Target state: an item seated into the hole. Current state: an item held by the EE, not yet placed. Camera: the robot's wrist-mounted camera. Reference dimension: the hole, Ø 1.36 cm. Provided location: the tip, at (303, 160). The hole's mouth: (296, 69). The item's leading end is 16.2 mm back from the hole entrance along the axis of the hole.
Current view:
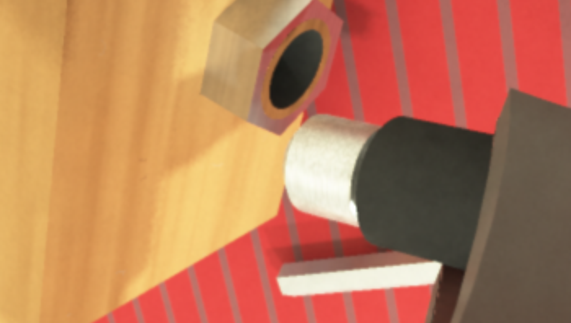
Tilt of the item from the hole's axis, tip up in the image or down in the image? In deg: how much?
Down, 15°
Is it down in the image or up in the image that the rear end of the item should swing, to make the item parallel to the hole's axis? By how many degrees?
Down, 15°
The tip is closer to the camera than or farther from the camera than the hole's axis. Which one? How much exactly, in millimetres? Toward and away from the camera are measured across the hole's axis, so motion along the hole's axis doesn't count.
Closer, 17 mm
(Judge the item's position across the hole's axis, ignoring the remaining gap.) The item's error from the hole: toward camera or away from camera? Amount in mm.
Toward camera, 17 mm.
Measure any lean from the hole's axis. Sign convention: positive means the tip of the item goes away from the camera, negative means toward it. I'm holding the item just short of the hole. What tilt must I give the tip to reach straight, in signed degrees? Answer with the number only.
-11
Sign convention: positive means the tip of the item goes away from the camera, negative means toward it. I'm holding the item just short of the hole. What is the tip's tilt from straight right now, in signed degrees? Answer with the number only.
11
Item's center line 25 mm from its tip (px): (467, 199)
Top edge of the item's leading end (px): (313, 127)
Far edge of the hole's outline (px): (312, 81)
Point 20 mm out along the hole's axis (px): (401, 130)
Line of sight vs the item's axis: 56°
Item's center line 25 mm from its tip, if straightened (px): (458, 253)
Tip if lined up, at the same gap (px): (381, 118)
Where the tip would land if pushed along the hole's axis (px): (211, 105)
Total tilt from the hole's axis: 19°
